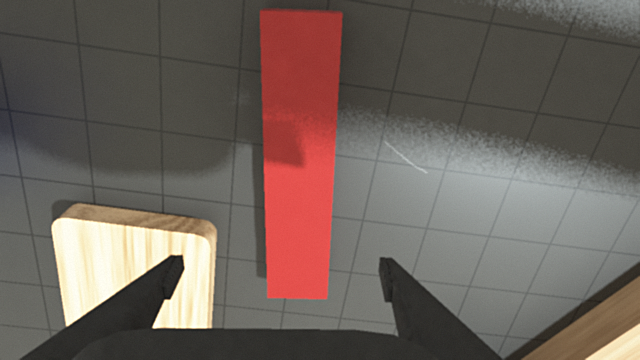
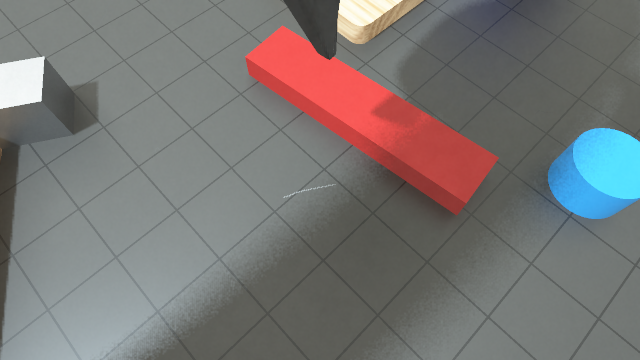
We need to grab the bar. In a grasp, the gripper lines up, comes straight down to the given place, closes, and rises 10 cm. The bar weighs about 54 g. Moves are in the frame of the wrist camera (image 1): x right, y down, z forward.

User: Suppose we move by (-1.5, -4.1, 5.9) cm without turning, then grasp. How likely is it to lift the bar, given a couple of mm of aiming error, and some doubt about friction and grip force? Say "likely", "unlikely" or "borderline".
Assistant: unlikely
